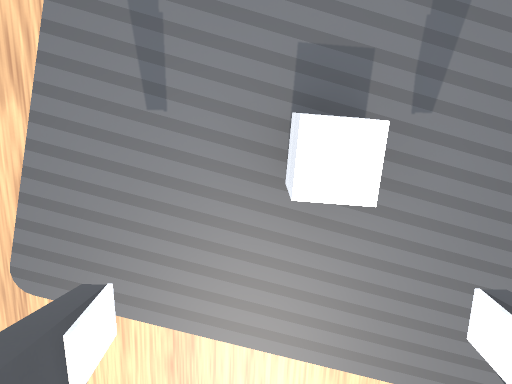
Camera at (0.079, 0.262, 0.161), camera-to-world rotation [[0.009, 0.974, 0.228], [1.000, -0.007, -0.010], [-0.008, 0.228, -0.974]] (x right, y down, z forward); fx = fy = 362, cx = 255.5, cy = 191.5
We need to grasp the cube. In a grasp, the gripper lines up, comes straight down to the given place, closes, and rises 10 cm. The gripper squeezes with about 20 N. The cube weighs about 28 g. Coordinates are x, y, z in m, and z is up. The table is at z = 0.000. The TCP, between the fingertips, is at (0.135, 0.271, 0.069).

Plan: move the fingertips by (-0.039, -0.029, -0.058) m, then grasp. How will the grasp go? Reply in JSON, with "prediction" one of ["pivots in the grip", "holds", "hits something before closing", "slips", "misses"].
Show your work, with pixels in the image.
Open fingertips: (92, 149) and (332, 152)
Their height above the table: 0.011 m
Way in: a finger hits the cube at (345, 137).
Answer: {"prediction": "hits something before closing"}
